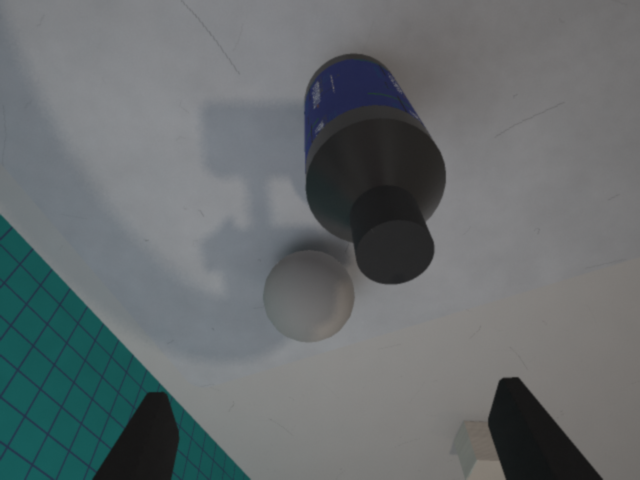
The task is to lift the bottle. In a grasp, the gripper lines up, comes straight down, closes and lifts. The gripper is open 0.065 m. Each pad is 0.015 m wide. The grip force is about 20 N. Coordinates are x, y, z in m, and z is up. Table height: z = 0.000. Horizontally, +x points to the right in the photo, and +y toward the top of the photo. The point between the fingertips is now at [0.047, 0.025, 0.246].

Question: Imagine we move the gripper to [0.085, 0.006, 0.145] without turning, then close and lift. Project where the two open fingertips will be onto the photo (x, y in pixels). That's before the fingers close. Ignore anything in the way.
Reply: [332, 225] and [491, 219]

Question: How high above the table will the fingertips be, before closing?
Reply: 0.145 m

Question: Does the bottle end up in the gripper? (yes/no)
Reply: yes

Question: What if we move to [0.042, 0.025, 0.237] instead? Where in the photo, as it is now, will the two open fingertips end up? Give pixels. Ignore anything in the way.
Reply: [159, 377] and [456, 365]

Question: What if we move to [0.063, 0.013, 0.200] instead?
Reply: [268, 302] and [483, 294]

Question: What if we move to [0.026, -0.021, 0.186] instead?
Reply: [174, 351] and [352, 344]

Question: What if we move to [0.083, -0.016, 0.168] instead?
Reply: [330, 304] and [494, 298]

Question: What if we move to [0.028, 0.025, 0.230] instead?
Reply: [106, 354] and [387, 343]

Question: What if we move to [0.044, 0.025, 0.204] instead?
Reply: [195, 282] and [428, 273]
